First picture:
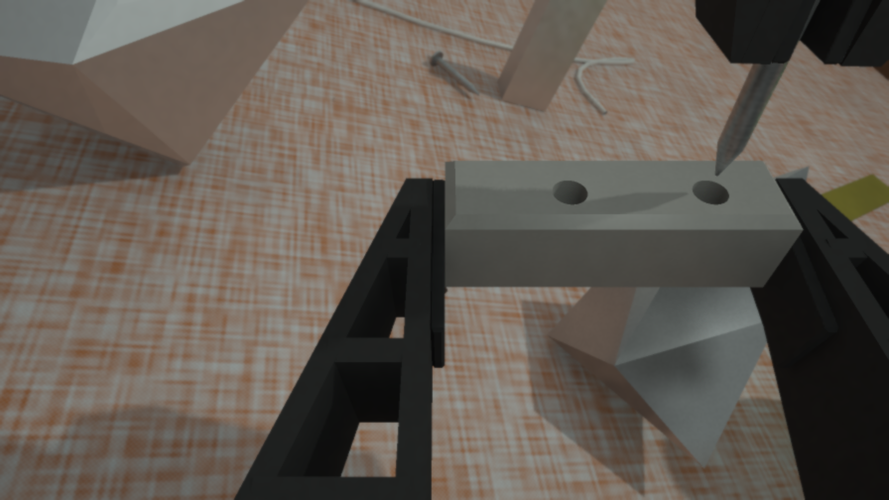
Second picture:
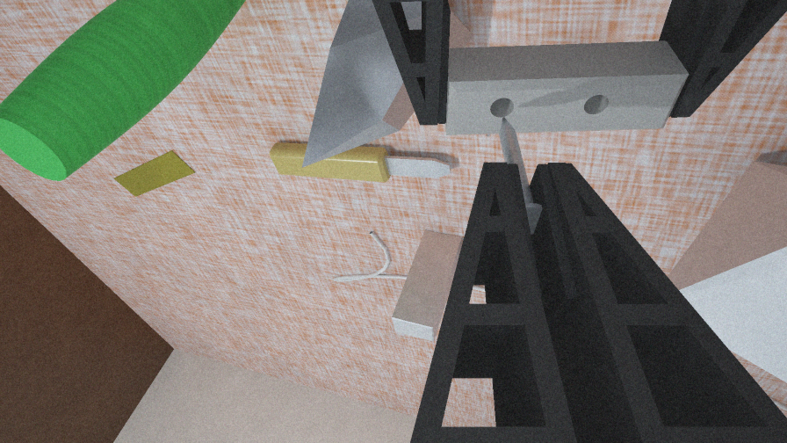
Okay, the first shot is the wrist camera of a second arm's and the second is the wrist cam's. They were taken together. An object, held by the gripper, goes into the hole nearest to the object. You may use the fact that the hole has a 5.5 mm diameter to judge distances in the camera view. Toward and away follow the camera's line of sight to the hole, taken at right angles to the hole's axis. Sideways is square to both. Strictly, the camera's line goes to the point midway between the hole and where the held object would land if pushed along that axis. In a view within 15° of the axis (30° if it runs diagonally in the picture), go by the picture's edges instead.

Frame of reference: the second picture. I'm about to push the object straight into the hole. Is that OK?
Yes. It's lined up and straight, so push it straight in.
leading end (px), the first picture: (716, 174)
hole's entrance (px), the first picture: (710, 192)
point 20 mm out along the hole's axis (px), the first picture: (765, 78)
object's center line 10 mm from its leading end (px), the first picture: (742, 120)
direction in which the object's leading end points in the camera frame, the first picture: [0.00, 0.66, 0.75]
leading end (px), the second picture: (503, 118)
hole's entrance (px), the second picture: (502, 107)
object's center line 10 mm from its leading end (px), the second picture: (510, 146)
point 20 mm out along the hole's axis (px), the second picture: (516, 166)
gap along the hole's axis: 3.1 mm
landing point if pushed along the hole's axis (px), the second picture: (501, 109)
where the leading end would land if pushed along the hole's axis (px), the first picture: (709, 189)
